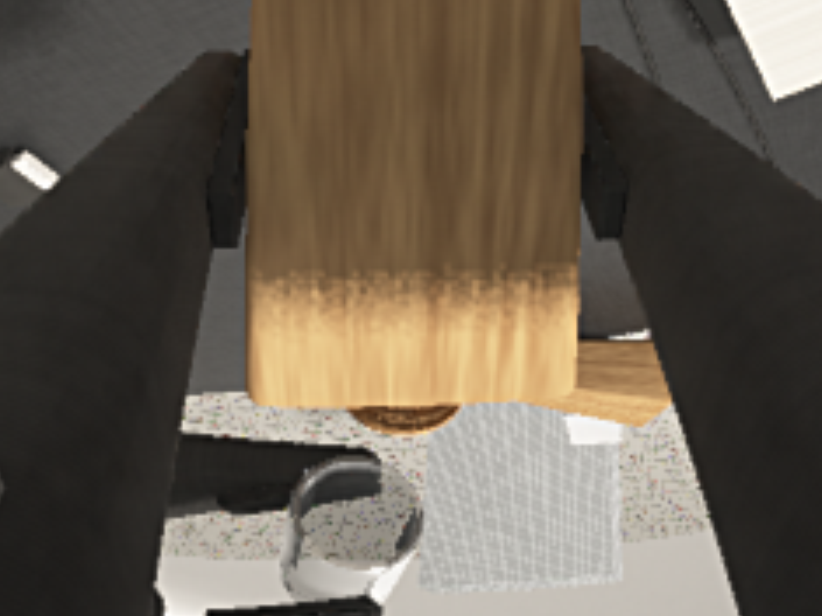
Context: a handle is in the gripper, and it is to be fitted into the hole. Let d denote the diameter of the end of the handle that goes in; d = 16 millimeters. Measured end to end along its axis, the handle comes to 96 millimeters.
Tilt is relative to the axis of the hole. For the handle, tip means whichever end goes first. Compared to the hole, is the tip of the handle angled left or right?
Right.
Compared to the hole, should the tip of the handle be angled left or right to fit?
Left.
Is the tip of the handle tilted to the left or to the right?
The tip is tilted to the right.
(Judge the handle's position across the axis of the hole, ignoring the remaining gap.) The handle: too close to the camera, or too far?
Too far
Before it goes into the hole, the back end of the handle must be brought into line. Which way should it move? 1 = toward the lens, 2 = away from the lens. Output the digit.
1
